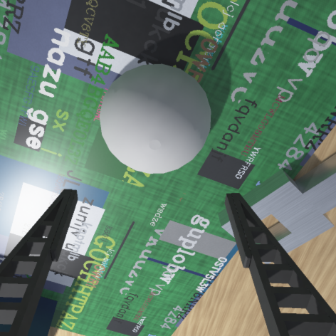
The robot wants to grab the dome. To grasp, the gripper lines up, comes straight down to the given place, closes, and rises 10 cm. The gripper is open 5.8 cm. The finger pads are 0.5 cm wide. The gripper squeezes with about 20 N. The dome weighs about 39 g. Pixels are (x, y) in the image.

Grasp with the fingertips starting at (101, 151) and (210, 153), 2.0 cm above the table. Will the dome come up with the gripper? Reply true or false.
false
